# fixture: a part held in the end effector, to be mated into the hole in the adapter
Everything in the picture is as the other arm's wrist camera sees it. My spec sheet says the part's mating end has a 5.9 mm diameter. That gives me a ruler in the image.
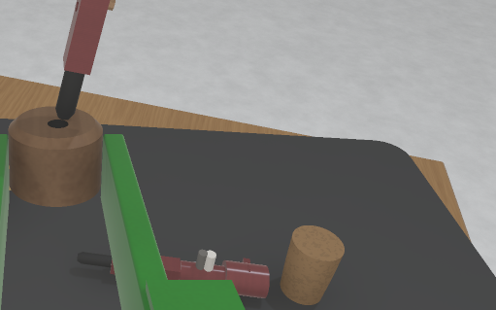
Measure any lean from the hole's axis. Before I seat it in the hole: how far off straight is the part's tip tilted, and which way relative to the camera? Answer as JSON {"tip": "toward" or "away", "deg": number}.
{"tip": "away", "deg": 4}
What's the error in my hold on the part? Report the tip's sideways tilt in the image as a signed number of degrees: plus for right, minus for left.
-12°
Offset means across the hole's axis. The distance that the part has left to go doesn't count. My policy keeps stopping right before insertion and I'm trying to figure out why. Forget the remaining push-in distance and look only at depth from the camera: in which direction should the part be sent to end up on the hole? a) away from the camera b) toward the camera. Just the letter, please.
b
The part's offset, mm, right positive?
1.6 mm
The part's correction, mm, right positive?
-1.6 mm
